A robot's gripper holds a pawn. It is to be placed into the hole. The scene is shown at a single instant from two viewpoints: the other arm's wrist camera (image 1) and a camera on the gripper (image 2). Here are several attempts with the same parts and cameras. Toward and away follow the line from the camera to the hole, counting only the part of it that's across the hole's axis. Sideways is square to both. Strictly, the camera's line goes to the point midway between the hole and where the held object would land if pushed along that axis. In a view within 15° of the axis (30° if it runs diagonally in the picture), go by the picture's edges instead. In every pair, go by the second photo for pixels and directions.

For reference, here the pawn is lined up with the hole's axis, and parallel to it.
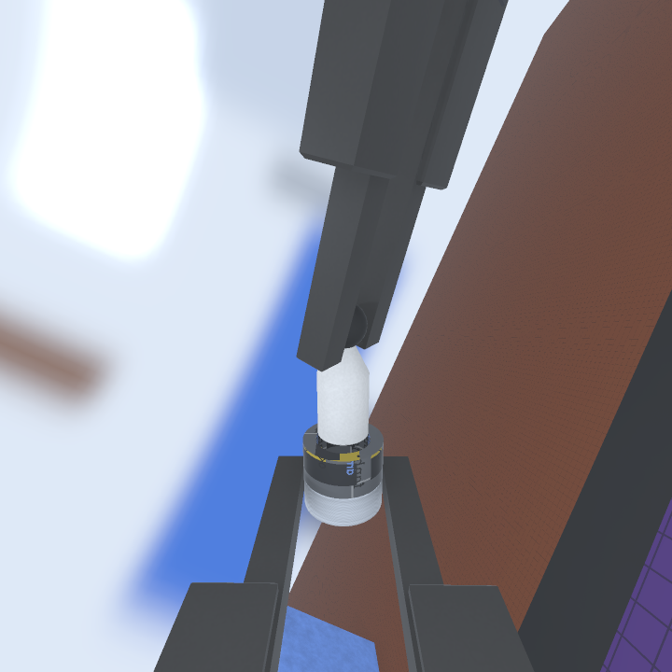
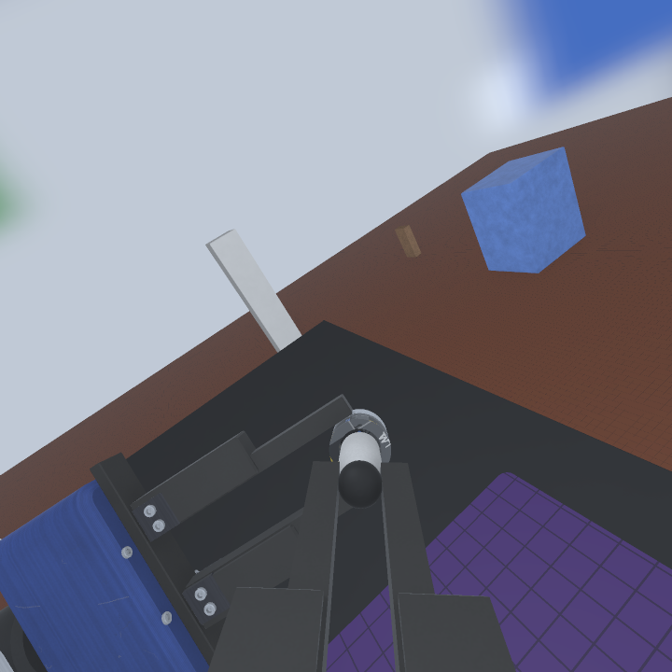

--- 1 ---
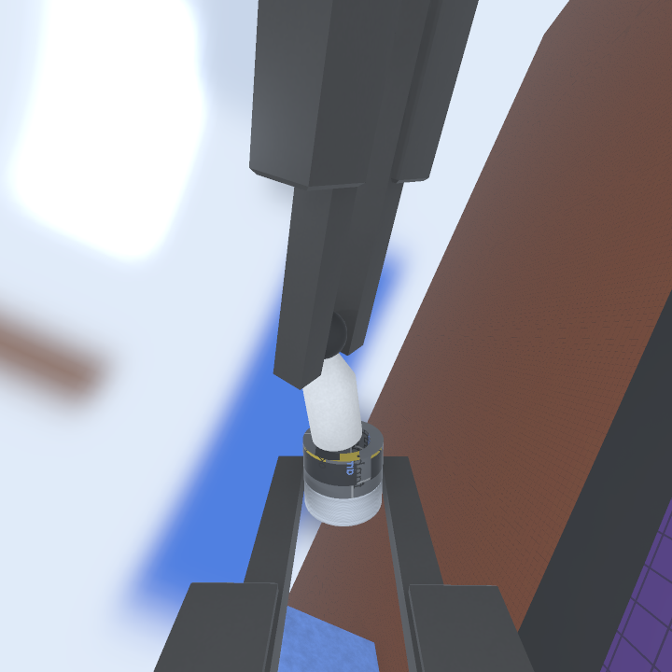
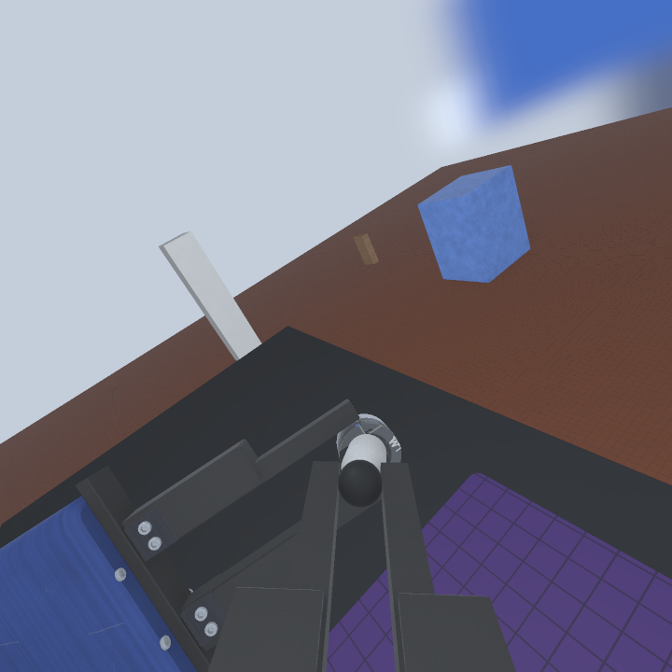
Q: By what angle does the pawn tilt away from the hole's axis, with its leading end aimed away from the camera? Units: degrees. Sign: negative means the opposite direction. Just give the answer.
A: 6

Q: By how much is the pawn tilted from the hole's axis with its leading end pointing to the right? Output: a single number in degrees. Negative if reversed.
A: 10
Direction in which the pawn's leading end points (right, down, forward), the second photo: [0.14, 0.04, 0.99]

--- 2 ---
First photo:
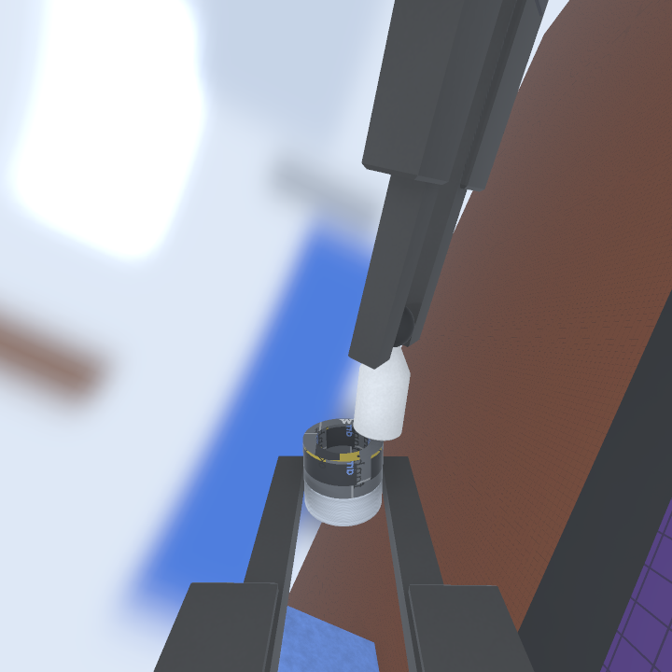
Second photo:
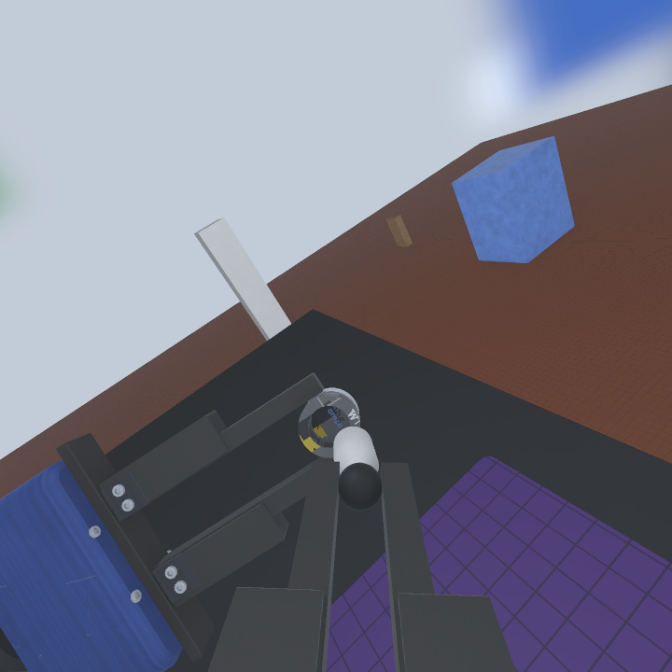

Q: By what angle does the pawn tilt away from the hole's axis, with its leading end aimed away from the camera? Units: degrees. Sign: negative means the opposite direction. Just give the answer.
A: -4

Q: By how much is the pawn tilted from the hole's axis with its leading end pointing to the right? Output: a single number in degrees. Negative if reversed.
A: -4
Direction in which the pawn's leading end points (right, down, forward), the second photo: [-0.02, -0.09, 1.00]

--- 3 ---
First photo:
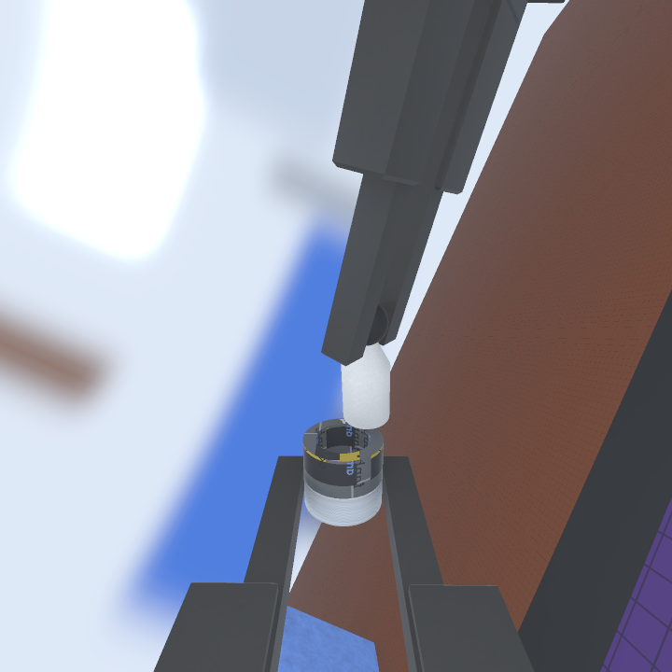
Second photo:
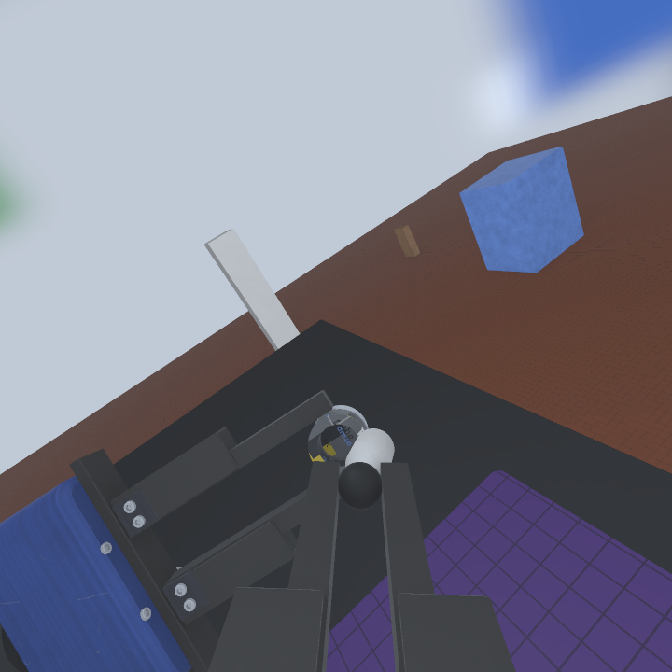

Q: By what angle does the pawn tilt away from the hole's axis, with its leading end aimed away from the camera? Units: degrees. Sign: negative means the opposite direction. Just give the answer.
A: -4

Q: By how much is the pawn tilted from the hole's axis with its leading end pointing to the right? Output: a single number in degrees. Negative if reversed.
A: 10
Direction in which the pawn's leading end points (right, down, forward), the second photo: [0.23, -0.06, 0.97]

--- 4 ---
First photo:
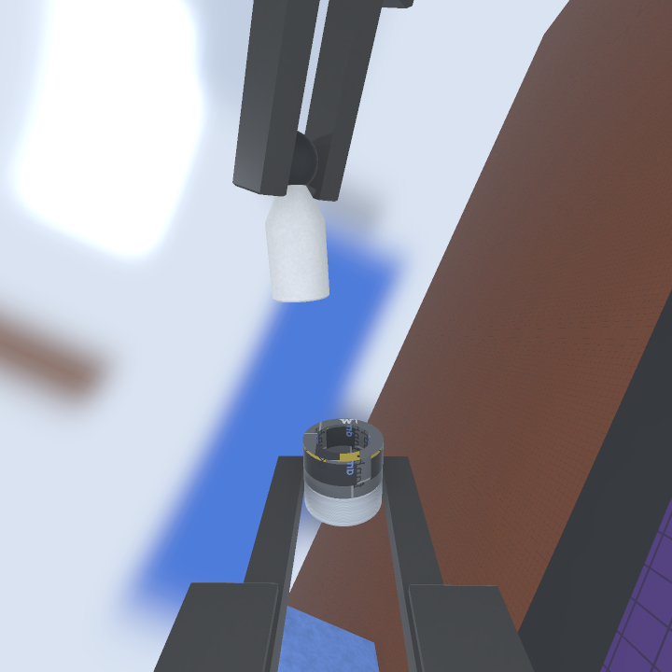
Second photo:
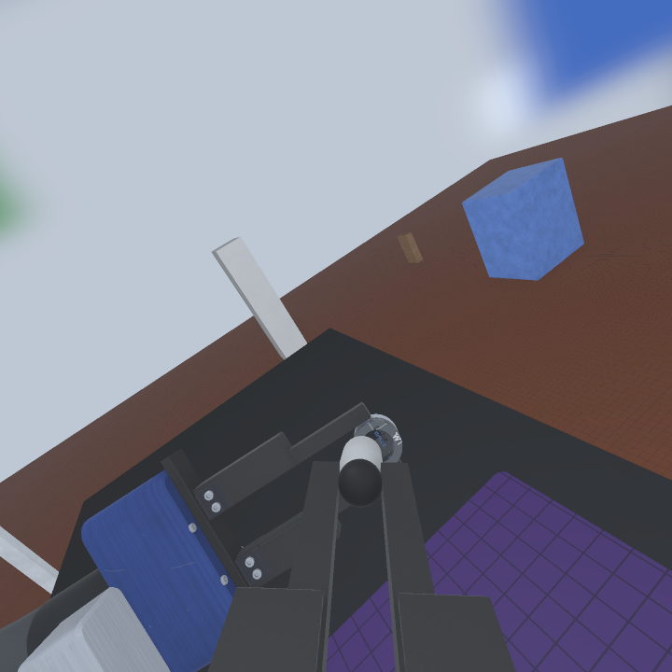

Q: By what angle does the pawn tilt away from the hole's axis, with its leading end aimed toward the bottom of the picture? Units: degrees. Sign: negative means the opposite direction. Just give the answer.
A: 3

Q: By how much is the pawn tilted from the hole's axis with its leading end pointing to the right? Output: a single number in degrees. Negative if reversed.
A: 1
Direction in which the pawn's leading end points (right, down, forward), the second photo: [0.08, 0.07, 0.99]
